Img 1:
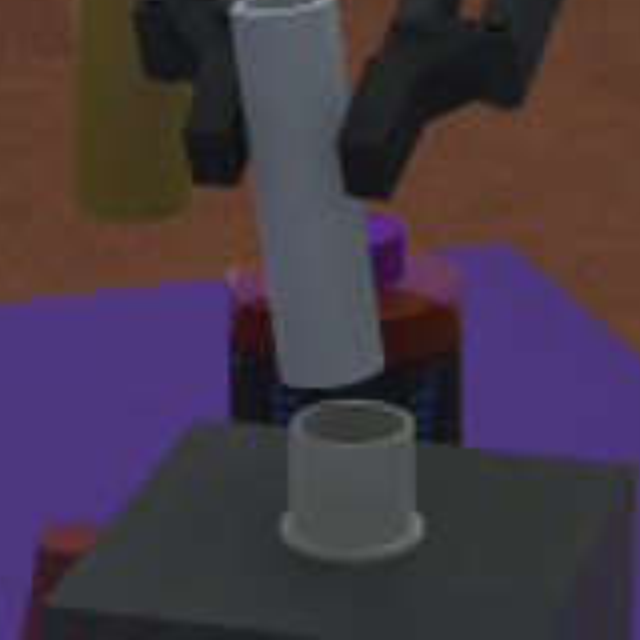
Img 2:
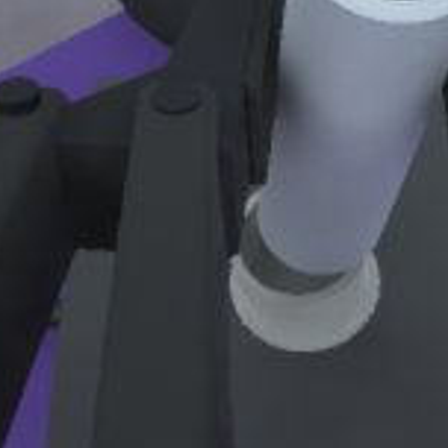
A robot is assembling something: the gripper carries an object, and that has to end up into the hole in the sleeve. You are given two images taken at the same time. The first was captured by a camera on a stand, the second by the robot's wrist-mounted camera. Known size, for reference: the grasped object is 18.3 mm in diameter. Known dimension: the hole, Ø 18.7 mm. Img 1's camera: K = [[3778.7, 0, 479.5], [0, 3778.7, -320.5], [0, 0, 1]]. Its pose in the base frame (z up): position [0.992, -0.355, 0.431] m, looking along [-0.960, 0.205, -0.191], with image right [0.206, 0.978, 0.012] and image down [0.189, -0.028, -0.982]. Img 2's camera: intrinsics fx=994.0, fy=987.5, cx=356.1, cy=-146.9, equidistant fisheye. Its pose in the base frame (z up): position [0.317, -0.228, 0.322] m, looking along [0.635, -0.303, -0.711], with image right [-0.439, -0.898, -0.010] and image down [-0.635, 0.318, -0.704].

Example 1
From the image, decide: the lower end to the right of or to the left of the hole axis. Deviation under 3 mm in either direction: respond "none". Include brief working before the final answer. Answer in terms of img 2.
Lower end at x=320, y=217, hole at x=297, y=240
Gap along the axis ≈ 9.3 mm
Pushed straight in, it lands at x=322, y=240
Its miss has a component of 24.3 px to the right
Scale that way ≈ 6.44 px/mm
Offset = 24.3 / 6.44 = 3.8 mm
Final answer: Right
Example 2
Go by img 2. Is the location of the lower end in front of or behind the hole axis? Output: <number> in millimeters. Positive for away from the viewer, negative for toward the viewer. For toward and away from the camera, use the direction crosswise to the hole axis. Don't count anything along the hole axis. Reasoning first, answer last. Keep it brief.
Img 2: lower end at x=320, y=217, hole at x=297, y=240
Img 1: lower end at x=332, y=370, hole at x=352, y=423
Let g be the gap along the axis, d the offset away from img 2's camera, and s the offset to the right in img 2
s ≈ 3.8 mm
In img 2 it looks 2.9 mm out along the axis: 0.38 g + 0.92 d - 0.03 s = 2.9
In img 1 it looks 9.1 mm out along the axis: 0.93 g - 0.37 d + 0.05 s = 9.1
Solving: g = 9.3 mm, d = -0.6 mm
Final answer: -0.6
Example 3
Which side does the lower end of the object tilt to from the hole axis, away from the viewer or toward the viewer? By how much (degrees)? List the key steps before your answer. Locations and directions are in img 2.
Lower end at x=320, y=217
50 mm back along its center line: x=368, y=36
If it were straight, that would be at x=301, y=28
The difference has a component of 13.1 px toward the viewer
At about 7.74 px/mm, that's 13.1 / 7.74 = 1.7 mm
Its top leans asin(1.7 / 50) = 2° that way, so its lower end points away from the viewer
Final answer: 2 degrees away
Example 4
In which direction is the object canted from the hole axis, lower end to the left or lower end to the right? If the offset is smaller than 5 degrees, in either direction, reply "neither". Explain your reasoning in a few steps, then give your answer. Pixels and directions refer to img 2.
Lower end at x=320, y=217
50 mm back along its center line: x=368, y=36
If it were straight, that would be at x=301, y=28
The difference has a component of 65.8 px to the right
At about 9.45 px/mm, that's 65.8 / 9.45 = 7.0 mm
Its top leans asin(7.0 / 50) = 8° that way, so its lower end points to the left
Final answer: Left
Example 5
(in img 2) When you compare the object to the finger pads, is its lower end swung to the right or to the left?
Left
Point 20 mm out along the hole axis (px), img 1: x=353, y=315
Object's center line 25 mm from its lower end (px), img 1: x=313, y=233
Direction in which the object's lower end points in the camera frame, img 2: [-0.13, 0.69, 0.71]
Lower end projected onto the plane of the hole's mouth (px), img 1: x=331, y=420
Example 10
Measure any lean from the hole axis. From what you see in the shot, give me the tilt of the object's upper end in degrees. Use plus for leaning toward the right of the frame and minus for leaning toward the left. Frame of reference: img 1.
-8°
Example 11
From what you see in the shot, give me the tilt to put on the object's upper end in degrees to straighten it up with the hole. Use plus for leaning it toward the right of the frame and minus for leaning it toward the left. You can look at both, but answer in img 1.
8°
